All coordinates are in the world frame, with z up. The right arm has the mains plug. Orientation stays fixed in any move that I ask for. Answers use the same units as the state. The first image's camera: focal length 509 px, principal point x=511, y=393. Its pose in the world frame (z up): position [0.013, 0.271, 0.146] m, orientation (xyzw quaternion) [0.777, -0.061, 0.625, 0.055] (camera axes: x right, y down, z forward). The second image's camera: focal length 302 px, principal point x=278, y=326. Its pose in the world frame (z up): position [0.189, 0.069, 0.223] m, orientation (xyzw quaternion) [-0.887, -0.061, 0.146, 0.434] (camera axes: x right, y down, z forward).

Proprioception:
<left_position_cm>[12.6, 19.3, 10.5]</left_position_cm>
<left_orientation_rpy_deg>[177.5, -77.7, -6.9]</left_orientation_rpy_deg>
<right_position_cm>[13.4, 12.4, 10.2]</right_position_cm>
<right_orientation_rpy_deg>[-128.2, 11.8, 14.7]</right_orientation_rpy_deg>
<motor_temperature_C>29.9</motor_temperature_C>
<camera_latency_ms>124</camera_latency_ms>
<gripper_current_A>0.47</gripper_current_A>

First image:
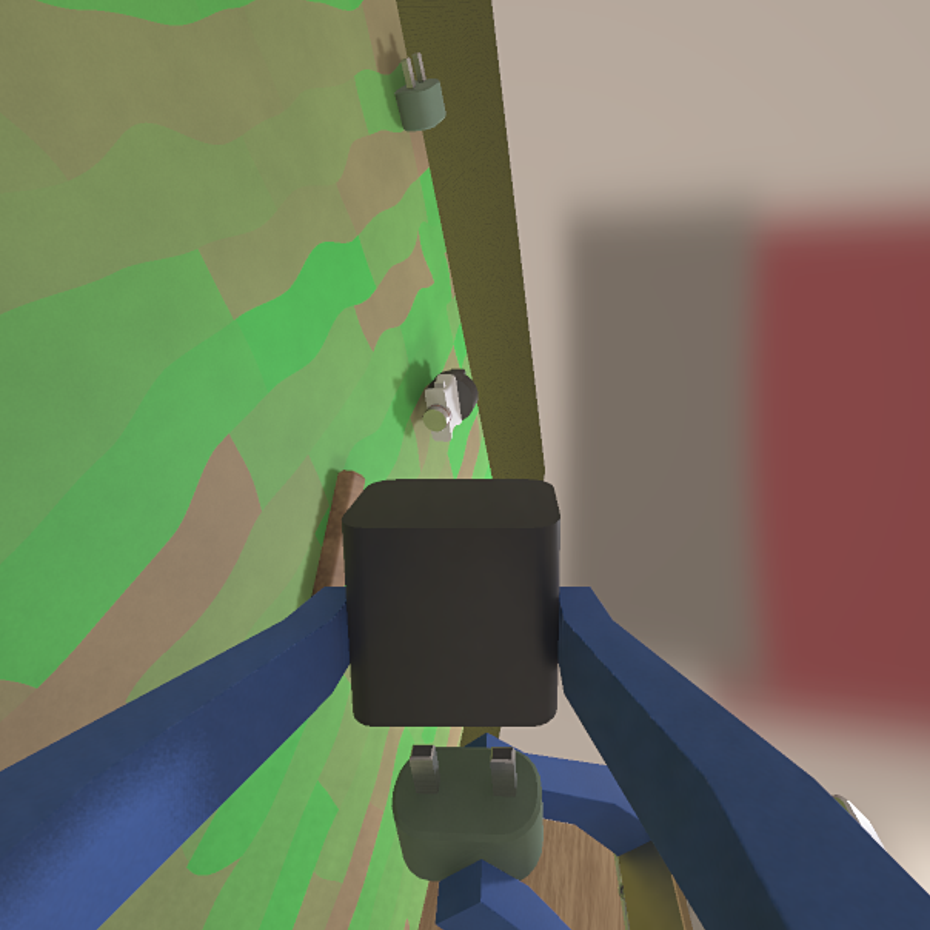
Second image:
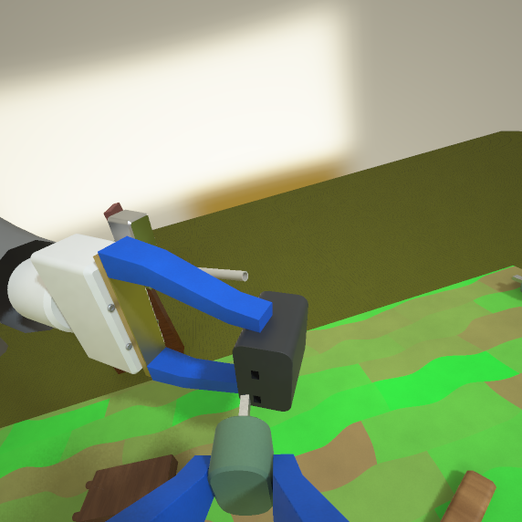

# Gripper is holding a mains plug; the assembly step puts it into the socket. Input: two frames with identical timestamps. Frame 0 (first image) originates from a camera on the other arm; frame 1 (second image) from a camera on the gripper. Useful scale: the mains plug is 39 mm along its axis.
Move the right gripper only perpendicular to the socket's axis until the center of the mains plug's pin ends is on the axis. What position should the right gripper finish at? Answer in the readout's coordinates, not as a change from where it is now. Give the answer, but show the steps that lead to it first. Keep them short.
Now at [13.4, 12.4, 10.2]
Move by [-0.4, 0.0, -0.6]
x: 13.4 - 0.4 = 13.0
y: 12.4 + 0.0 = 12.4
z: 10.2 - 0.6 = 9.6
Answer: [13.0, 12.4, 9.6]
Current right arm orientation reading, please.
[-128.2, 11.8, 14.7]
